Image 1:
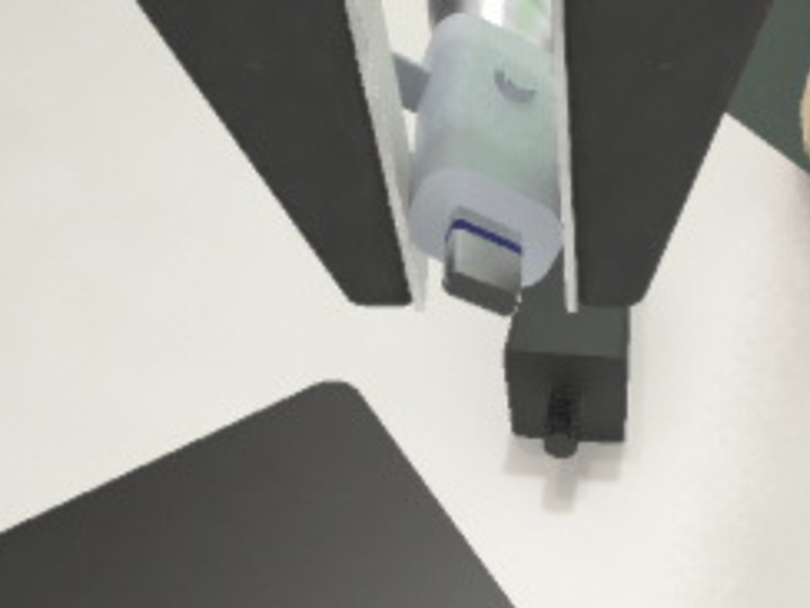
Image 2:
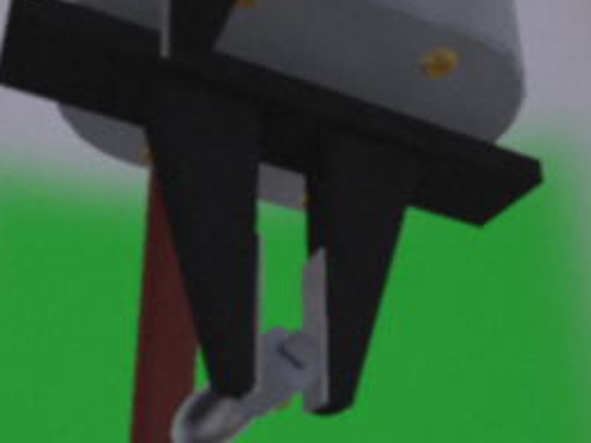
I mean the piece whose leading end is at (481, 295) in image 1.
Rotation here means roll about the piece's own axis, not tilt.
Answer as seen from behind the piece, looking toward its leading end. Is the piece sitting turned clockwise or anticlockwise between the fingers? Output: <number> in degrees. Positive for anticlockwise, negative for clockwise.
29.1
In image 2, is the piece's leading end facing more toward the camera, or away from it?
toward
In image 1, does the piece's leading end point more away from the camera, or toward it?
toward
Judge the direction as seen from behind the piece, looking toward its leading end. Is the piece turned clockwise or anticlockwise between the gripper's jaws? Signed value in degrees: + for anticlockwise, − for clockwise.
29.1
